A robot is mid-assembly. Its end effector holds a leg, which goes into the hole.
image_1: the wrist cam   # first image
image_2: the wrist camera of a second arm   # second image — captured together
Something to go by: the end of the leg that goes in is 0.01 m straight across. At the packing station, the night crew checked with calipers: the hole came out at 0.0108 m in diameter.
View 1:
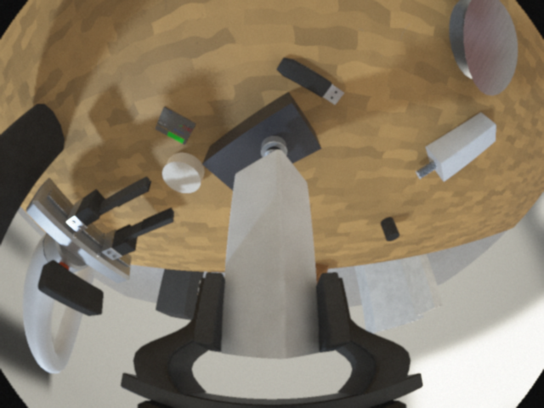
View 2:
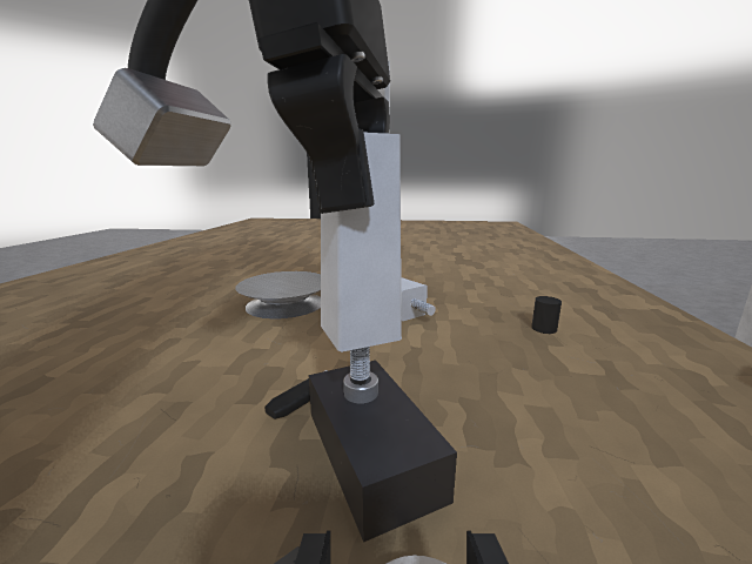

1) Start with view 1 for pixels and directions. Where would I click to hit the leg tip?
(271, 155)

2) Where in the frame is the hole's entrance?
(274, 153)

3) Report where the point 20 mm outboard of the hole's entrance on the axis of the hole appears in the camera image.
(274, 171)

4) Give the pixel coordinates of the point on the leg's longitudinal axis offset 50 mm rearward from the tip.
(271, 216)

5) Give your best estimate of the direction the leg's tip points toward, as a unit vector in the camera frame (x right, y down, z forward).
[0.00, -0.76, 0.65]

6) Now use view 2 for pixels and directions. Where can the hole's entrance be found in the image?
(360, 379)

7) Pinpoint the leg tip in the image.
(359, 375)

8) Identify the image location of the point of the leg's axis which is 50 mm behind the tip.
(359, 279)

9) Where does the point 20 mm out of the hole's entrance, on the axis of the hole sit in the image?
(360, 343)

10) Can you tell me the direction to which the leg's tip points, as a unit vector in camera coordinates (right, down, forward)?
[-0.01, 0.95, 0.30]

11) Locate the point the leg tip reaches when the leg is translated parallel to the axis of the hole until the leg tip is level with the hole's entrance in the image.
(360, 380)

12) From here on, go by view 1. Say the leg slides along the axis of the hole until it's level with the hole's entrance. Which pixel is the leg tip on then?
(271, 152)

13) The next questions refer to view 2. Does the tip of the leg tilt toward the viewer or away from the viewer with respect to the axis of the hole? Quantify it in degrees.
Away, 1°

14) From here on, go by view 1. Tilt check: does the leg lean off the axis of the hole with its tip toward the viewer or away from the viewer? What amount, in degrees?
Toward, 1°
